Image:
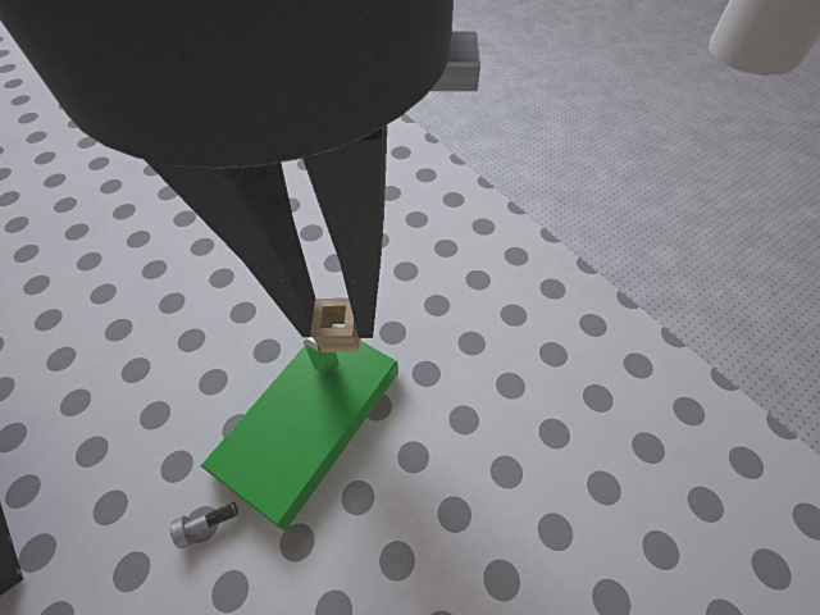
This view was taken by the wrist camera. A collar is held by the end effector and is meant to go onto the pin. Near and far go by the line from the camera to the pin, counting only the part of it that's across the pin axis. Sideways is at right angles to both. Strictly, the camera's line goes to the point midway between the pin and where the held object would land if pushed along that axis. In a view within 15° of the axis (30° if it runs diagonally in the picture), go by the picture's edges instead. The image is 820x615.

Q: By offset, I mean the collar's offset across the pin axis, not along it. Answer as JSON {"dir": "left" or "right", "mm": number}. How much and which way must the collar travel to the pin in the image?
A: {"dir": "left", "mm": 11}
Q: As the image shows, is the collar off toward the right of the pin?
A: Yes
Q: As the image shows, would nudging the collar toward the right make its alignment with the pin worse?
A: Yes
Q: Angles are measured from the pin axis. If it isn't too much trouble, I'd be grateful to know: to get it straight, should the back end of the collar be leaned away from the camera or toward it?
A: Away
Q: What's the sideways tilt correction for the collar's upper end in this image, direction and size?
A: Right, 5.9°
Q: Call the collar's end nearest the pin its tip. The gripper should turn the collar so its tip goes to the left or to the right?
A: So the tip goes to the left.
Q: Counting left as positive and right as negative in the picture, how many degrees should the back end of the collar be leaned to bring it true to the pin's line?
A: -5.9°
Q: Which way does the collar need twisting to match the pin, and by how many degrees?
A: Clockwise, 31.3°
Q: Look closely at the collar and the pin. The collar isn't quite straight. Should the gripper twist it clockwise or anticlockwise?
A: clockwise
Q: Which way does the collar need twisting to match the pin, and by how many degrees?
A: Clockwise, 31.3°
